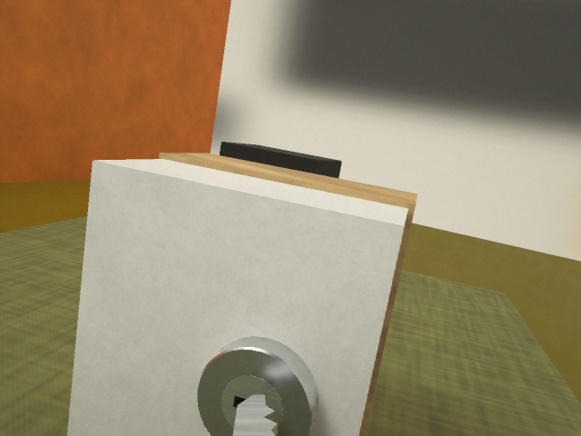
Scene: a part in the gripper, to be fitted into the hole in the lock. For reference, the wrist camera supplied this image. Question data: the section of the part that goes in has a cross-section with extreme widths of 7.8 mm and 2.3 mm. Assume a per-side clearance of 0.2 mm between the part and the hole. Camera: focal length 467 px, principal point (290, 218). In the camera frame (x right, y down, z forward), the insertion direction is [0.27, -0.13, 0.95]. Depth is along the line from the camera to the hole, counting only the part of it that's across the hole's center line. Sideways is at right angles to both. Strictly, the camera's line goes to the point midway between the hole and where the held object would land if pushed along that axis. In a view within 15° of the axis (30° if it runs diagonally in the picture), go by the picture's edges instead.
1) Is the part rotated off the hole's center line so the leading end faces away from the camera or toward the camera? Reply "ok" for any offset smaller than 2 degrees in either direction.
ok

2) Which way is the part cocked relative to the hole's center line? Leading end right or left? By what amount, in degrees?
left, 19 degrees

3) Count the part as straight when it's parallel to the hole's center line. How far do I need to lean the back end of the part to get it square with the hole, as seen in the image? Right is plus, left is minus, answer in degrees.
-19°

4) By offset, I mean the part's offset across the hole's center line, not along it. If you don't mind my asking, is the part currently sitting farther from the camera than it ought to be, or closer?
closer

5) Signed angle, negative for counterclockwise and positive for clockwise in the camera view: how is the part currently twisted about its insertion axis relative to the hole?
-9°
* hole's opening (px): (251, 406)
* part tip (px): (258, 399)
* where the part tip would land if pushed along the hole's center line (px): (265, 390)
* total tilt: 19 degrees
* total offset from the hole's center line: 5.0 mm
